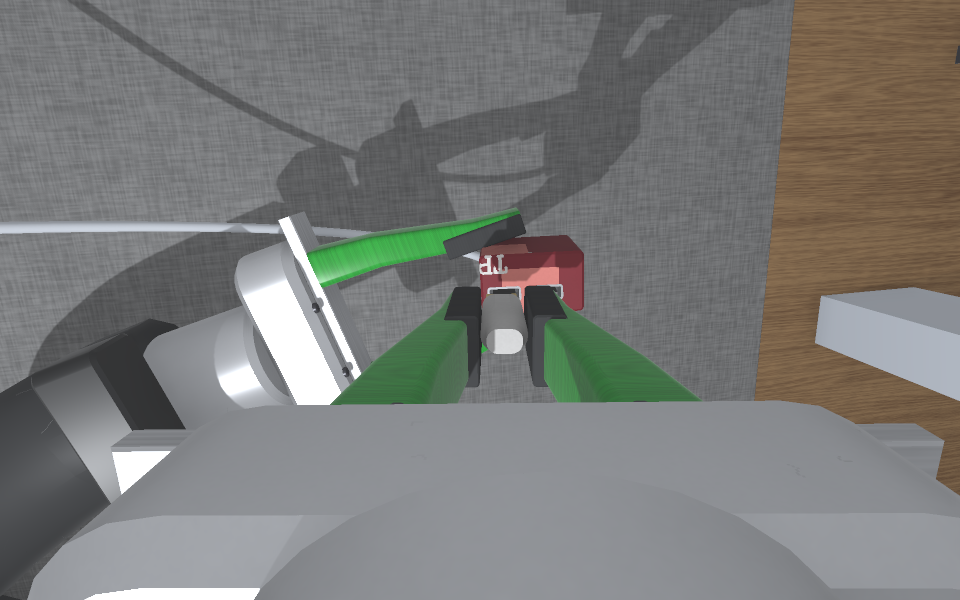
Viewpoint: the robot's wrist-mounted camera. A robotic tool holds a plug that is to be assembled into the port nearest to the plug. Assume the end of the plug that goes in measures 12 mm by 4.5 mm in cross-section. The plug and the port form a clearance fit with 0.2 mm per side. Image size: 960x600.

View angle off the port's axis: 16 degrees
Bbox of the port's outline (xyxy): [489, 288, 519, 300]

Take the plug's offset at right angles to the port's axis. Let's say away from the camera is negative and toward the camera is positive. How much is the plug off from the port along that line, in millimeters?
+2.0 mm
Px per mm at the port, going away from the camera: 2.3

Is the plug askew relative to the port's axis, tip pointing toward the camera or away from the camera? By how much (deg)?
Away, 2 degrees

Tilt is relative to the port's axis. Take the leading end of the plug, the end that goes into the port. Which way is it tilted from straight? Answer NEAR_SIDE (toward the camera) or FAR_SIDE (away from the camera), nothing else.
FAR_SIDE
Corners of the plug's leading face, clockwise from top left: (486,293), (516,293), (516,304), (486,304)

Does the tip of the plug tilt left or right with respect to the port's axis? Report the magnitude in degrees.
0 degrees

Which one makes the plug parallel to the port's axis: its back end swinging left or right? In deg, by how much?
0 degrees
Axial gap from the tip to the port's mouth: 13.9 mm
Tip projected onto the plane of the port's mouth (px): (500,290)
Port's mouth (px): (504,294)
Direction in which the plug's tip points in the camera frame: [0.02, -0.25, 0.97]
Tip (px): (501,299)
